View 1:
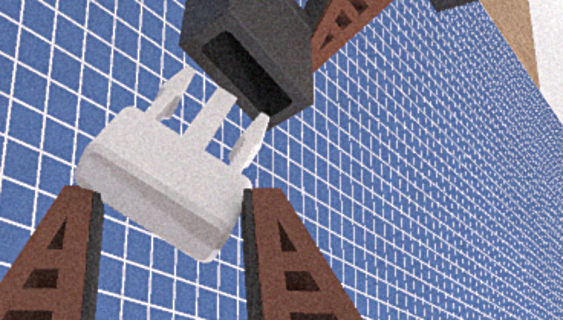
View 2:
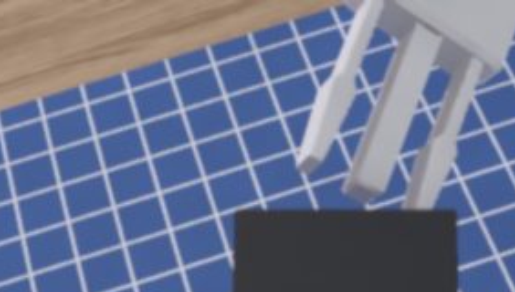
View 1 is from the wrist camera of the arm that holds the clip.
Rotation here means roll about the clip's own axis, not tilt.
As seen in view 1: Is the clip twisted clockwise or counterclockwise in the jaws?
clockwise
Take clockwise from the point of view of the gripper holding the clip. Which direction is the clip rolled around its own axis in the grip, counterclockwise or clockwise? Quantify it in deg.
clockwise, 26°
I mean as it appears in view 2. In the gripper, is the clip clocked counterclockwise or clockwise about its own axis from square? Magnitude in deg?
counterclockwise, 26°
